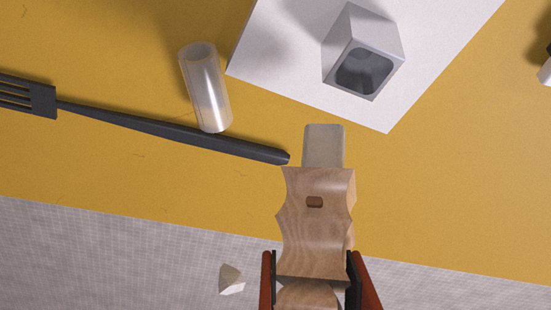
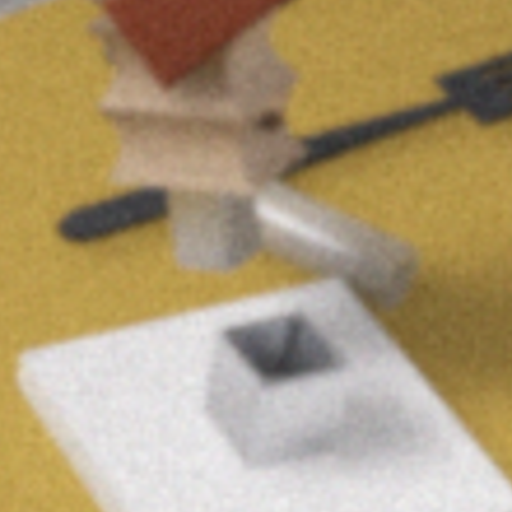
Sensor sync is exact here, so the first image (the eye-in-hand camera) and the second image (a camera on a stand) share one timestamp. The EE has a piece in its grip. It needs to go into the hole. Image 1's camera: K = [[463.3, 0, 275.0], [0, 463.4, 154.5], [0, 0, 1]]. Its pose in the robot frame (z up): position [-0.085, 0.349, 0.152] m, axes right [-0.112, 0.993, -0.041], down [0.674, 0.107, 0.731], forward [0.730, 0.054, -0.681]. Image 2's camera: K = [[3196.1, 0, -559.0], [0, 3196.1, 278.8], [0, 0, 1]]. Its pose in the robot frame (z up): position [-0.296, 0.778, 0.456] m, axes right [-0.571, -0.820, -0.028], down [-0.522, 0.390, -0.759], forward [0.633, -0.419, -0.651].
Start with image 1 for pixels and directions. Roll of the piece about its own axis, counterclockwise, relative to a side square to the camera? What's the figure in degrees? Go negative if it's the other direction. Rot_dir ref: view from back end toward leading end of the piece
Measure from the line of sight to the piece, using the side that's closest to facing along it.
6.4
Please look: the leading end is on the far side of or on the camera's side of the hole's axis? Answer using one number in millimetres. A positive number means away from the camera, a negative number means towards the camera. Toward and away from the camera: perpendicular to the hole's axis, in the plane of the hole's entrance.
22.0
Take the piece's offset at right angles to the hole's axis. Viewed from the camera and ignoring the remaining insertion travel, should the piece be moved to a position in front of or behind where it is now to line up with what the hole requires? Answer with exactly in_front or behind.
in_front
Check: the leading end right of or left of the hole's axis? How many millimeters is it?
Left, 14.2 mm
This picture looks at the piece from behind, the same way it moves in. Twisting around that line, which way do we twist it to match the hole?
Clockwise.
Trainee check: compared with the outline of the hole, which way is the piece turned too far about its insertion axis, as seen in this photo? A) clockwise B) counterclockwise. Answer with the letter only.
B
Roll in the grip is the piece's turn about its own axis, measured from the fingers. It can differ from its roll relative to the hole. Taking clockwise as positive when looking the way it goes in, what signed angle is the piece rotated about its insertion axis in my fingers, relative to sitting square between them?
-10.4°
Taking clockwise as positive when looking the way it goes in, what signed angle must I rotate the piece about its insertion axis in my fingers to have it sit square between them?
10.4°
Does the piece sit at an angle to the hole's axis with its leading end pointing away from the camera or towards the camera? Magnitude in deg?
Towards, 20.2°
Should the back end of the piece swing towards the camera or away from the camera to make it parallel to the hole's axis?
Towards
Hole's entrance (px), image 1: (363, 72)
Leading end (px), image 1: (325, 131)
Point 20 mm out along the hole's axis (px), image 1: (369, 114)
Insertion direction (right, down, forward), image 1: [0.04, -0.73, 0.68]
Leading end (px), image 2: (219, 256)
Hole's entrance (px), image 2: (283, 348)
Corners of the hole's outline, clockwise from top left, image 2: (228, 331), (299, 314), (339, 364), (266, 382)
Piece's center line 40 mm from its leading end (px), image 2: (195, 72)
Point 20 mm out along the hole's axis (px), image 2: (298, 271)
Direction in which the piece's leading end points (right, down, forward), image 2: [0.21, 0.91, 0.36]
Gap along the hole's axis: 3.0 mm
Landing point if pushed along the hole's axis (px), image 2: (218, 267)
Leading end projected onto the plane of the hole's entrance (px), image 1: (325, 126)
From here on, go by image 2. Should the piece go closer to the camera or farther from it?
Closer
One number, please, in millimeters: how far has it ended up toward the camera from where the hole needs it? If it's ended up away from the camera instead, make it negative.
-21.3 mm
